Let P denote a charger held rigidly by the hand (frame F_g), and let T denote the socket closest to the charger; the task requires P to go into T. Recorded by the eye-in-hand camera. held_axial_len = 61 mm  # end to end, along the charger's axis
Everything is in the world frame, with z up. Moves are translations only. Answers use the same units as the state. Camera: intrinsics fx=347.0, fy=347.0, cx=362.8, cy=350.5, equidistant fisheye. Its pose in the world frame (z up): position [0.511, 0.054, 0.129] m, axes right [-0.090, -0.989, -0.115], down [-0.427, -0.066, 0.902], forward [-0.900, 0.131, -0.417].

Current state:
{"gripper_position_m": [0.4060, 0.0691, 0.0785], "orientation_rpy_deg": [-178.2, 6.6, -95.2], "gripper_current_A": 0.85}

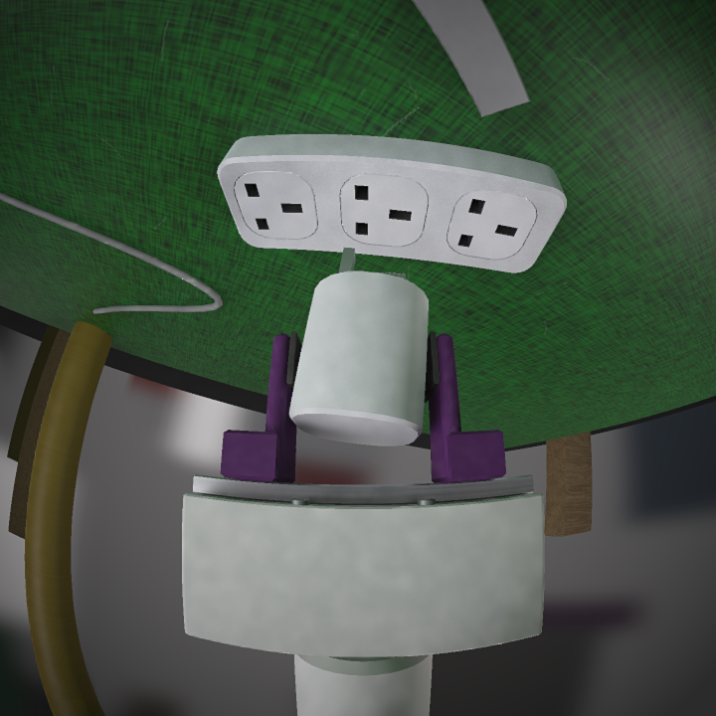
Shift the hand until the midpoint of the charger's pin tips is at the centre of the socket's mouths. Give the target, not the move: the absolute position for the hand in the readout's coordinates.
[0.4059, 0.0690, 0.0441]
